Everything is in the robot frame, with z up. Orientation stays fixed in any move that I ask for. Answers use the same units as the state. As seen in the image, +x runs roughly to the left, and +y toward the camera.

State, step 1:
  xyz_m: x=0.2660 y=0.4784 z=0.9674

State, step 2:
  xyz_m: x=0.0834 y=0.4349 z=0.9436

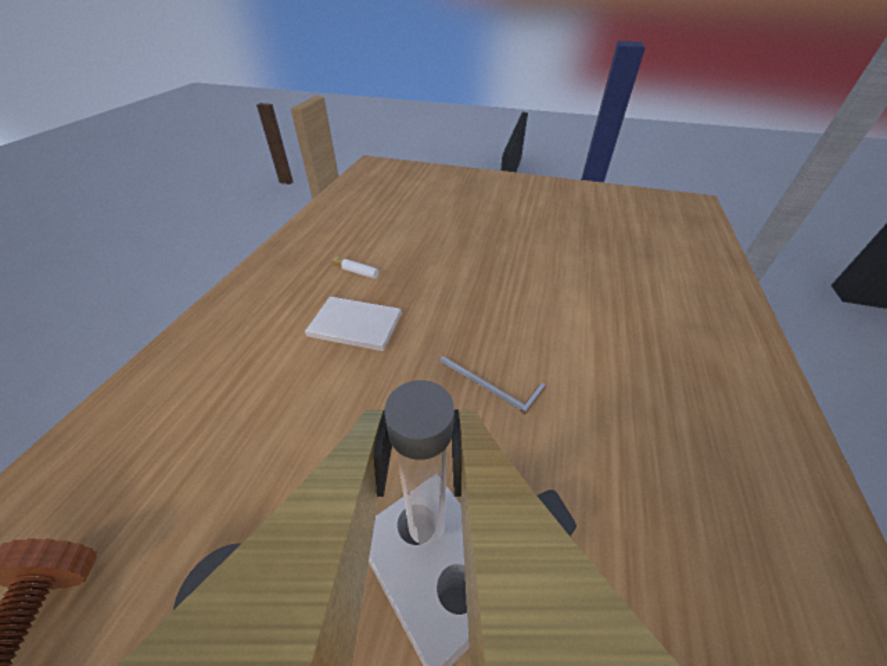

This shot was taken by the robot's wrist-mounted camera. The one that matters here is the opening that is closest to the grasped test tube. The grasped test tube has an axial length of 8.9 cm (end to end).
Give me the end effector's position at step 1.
x=0.2660 y=0.4784 z=0.9674
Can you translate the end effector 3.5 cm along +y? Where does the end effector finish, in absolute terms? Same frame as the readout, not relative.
x=0.0834 y=0.4699 z=0.9436
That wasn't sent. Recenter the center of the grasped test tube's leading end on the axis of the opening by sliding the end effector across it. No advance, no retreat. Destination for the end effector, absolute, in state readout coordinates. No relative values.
x=0.0880 y=0.4312 z=0.9436
